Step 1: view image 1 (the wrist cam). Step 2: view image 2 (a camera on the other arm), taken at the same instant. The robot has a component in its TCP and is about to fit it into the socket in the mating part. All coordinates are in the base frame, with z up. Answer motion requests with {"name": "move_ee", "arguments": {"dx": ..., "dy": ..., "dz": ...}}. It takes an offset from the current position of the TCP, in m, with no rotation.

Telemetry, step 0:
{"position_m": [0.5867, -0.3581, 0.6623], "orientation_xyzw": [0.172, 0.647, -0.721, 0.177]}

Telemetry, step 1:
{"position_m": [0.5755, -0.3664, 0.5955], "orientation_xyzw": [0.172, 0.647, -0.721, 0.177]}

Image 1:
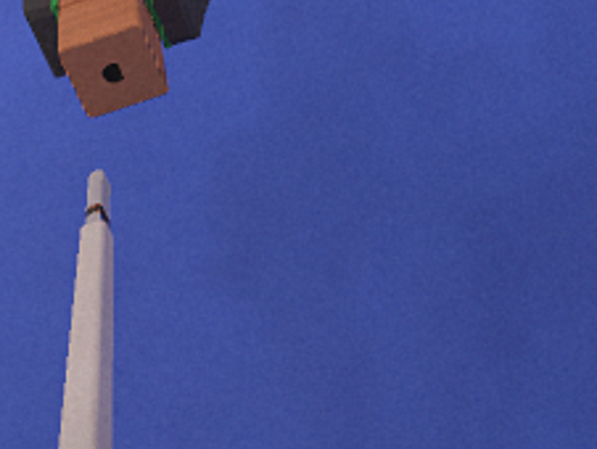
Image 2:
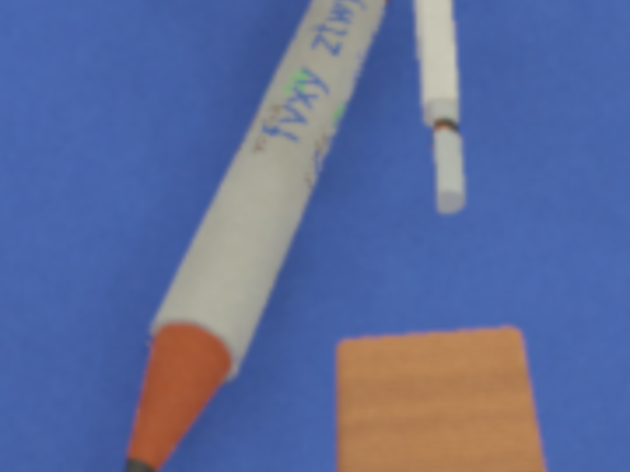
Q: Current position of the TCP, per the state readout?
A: [0.5755, -0.3664, 0.5955]
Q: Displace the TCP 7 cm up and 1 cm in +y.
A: {"name": "move_ee", "arguments": {"dx": 0.0000, "dy": 0.0100, "dz": 0.0700}}
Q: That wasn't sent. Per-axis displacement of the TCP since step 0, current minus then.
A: [-0.0112, -0.0083, -0.0668]
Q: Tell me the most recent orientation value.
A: [0.172, 0.647, -0.721, 0.177]
